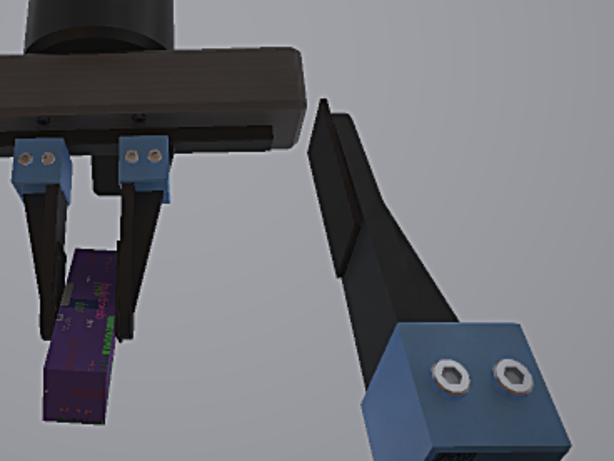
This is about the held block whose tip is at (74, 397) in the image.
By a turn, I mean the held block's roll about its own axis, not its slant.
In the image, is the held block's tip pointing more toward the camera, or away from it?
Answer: toward

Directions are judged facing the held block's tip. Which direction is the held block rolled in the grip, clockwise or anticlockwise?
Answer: clockwise
